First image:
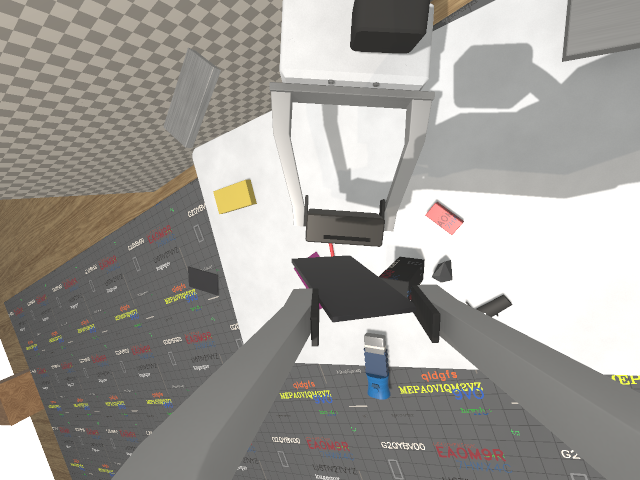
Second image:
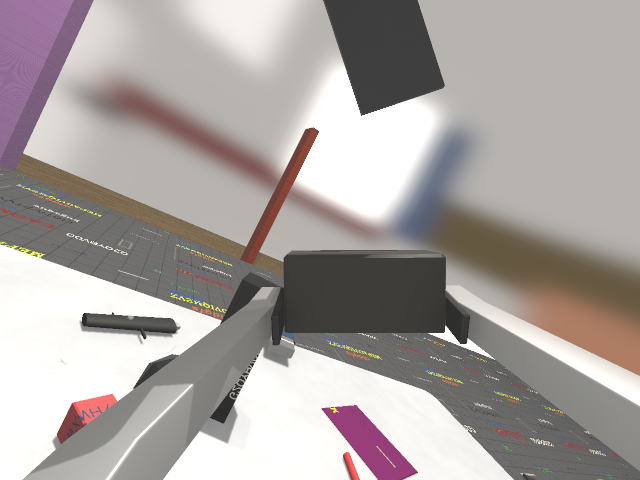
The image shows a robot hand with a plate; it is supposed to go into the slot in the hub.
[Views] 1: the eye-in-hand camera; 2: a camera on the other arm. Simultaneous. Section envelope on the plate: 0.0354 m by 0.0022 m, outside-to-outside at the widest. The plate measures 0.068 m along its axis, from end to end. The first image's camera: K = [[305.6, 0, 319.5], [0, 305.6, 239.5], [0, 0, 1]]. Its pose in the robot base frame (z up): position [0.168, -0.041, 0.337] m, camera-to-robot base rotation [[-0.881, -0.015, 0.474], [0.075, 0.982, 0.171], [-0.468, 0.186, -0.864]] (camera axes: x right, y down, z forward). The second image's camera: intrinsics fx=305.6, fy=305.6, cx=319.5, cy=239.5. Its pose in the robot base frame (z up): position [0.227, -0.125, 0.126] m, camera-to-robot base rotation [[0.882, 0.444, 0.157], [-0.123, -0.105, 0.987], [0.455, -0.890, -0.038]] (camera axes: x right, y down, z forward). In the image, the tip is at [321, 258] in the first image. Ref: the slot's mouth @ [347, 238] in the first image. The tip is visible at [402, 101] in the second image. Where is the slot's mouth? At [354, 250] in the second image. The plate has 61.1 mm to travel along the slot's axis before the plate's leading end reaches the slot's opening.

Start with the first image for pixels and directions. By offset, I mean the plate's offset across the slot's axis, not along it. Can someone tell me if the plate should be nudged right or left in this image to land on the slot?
It should be nudged right.
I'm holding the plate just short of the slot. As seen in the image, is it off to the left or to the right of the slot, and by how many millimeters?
To the left, 19.6 mm
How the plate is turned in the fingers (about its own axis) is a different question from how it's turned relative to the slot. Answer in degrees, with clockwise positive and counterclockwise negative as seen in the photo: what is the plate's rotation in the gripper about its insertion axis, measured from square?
+5°
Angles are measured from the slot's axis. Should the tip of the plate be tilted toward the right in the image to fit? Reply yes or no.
yes
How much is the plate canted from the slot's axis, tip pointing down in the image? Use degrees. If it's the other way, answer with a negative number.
-2
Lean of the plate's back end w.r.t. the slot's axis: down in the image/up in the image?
down
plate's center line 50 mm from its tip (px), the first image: [357, 294]
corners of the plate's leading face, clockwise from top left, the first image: [291, 258], [349, 255], [349, 258], [291, 262]
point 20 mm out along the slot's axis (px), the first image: [349, 244]
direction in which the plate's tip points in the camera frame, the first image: [-0.30, -0.25, 0.92]
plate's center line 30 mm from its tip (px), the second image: [379, 30]
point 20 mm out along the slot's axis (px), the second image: [354, 203]
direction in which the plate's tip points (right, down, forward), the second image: [0.32, 0.95, 0.03]
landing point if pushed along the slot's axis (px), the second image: [401, 250]
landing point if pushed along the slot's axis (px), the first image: [321, 235]
